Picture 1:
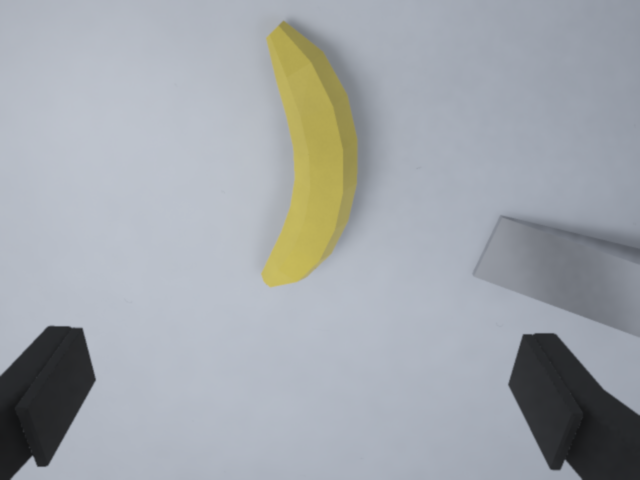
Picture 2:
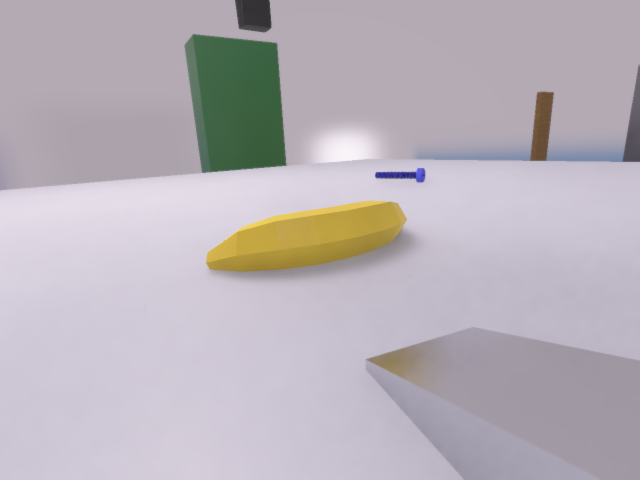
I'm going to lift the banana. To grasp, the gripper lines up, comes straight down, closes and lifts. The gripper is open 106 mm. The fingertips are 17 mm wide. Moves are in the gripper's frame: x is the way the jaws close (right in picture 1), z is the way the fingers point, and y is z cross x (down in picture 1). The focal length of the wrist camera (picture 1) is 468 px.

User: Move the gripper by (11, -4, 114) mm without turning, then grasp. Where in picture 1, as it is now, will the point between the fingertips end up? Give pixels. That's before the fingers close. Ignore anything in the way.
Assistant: (333, 182)

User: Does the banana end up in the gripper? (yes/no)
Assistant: yes
